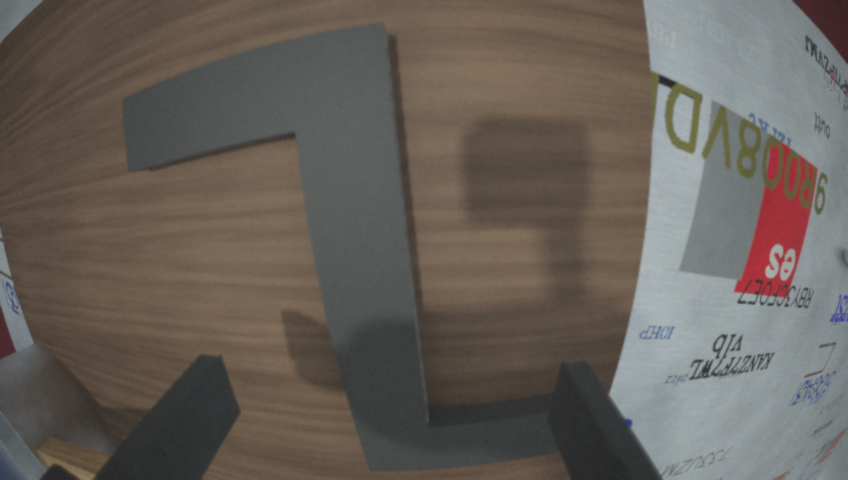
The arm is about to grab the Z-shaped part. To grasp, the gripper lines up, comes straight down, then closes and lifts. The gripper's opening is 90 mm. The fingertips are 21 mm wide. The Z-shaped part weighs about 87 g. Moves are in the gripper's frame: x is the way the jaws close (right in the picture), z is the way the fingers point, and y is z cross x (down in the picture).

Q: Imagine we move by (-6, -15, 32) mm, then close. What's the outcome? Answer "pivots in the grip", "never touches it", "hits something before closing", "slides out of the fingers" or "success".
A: success

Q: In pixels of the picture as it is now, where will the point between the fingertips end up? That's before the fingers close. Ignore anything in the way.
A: (373, 298)
